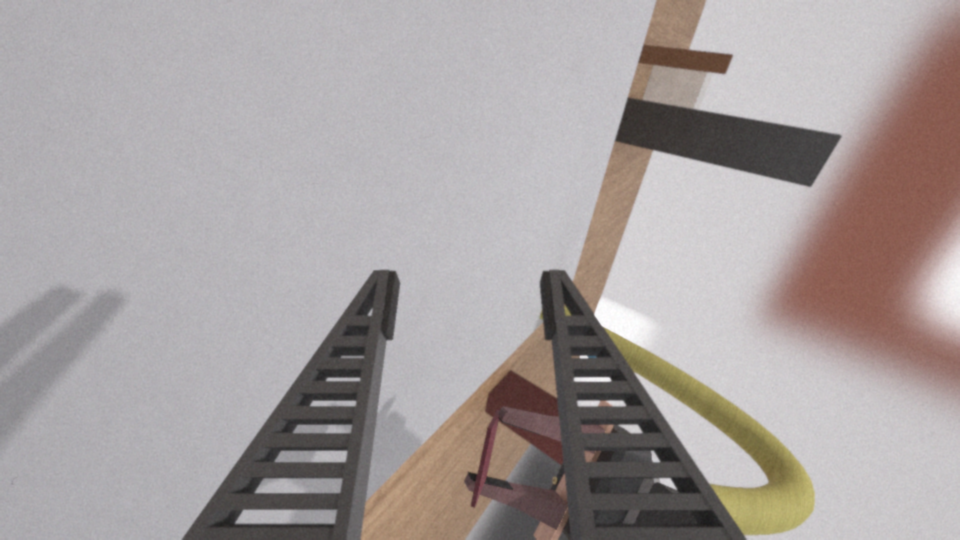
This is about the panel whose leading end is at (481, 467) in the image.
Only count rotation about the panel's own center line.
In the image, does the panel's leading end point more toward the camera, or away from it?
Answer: toward
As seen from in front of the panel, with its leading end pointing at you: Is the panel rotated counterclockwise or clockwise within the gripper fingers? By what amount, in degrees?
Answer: 14.9 degrees counterclockwise
